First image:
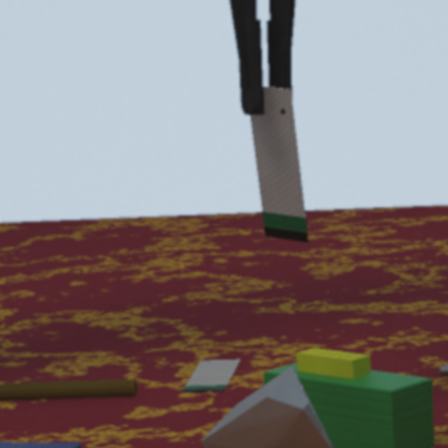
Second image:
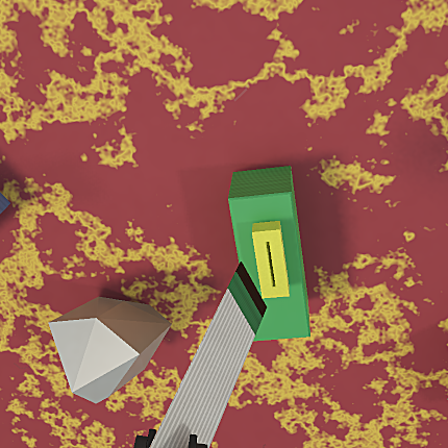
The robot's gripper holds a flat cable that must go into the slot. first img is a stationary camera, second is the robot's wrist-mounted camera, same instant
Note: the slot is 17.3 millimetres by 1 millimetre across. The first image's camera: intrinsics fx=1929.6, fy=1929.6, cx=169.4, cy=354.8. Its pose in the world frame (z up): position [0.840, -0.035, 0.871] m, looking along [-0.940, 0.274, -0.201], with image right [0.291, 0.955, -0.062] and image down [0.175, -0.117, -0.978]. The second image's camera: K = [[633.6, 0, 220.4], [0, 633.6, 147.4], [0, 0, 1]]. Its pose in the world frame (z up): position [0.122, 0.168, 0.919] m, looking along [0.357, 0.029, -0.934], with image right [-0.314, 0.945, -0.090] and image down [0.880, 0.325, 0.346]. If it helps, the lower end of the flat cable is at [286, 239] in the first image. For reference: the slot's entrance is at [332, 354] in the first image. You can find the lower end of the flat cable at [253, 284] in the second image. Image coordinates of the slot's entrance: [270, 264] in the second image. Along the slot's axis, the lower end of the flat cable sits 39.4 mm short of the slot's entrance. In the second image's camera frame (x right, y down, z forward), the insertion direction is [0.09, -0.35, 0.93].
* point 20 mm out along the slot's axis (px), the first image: [330, 297]
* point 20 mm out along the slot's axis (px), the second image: [269, 298]
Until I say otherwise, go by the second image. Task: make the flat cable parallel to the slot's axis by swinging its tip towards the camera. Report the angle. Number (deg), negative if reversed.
-15.2
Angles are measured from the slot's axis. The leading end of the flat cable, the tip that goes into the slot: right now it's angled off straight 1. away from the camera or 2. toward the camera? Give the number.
2
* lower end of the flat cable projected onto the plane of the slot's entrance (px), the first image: [292, 349]
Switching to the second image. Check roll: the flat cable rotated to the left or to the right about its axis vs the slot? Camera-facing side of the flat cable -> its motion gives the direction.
left
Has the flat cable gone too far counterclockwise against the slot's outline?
Yes
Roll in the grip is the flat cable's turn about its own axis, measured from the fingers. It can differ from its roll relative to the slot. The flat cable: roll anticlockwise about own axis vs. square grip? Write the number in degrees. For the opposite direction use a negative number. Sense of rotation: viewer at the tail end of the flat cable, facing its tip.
34.4
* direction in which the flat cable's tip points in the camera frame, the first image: [0.14, 0.83, 0.54]
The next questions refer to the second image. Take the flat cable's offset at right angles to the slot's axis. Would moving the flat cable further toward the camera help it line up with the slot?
No
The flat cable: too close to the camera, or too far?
Too close
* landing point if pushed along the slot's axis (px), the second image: [258, 218]
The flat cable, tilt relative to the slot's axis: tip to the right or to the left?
right
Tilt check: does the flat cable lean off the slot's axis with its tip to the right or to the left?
right
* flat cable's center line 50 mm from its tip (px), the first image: [271, 110]
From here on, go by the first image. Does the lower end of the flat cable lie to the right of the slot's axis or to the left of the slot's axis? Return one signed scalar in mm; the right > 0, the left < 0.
-14
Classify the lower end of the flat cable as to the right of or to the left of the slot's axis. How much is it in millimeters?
left, 14 mm
